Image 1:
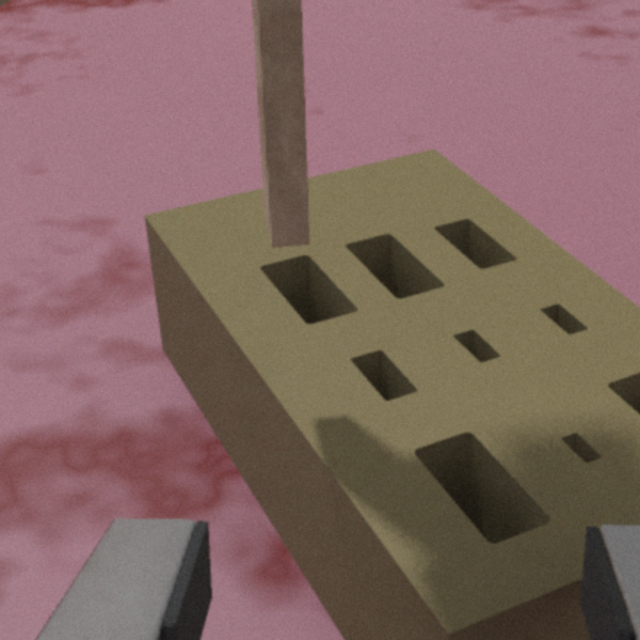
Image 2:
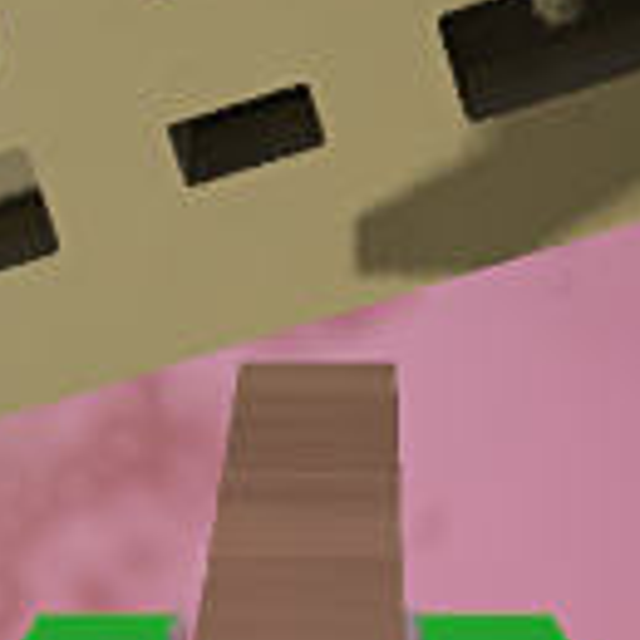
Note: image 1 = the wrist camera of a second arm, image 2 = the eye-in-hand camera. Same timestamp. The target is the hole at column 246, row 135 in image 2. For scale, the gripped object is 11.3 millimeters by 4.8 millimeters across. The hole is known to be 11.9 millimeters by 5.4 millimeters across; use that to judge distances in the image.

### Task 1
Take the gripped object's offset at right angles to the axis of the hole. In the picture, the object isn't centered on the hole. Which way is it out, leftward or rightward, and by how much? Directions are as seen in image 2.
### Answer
Rightward, 5 mm

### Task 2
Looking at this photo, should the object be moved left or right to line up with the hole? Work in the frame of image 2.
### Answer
It should be moved left.

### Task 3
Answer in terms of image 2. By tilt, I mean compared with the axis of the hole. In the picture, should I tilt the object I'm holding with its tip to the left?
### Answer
Yes

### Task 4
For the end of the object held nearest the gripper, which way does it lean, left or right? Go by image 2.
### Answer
left

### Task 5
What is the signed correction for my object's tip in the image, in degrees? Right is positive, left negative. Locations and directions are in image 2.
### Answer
-2°

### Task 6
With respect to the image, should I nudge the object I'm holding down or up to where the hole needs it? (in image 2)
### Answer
up

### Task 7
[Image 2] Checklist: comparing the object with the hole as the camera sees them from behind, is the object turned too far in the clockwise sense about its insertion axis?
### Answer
Yes

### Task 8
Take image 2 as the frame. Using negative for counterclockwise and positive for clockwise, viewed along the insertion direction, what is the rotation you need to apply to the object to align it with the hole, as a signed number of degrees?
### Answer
-18°
